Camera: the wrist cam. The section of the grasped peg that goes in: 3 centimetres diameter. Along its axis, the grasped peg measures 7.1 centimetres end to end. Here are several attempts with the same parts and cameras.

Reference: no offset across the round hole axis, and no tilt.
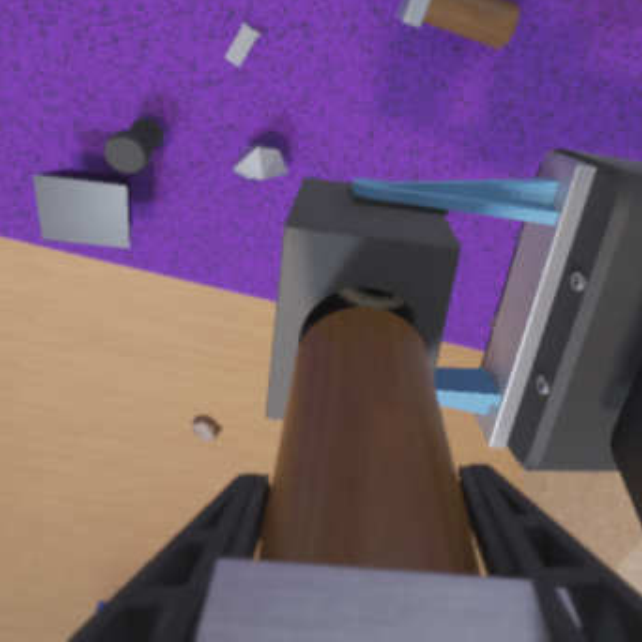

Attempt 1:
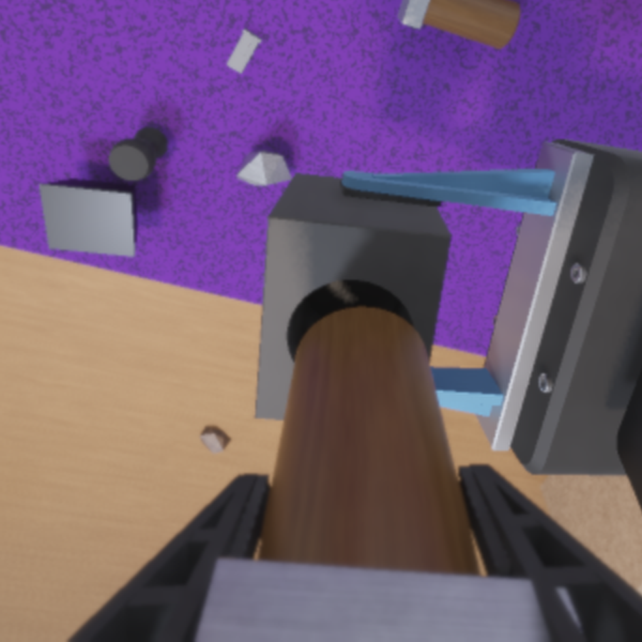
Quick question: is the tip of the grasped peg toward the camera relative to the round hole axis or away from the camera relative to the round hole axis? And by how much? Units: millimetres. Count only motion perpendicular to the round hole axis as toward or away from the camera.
3.3 mm away
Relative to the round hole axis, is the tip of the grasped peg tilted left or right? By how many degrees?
1 degree left
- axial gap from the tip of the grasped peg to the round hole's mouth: 4.0 mm
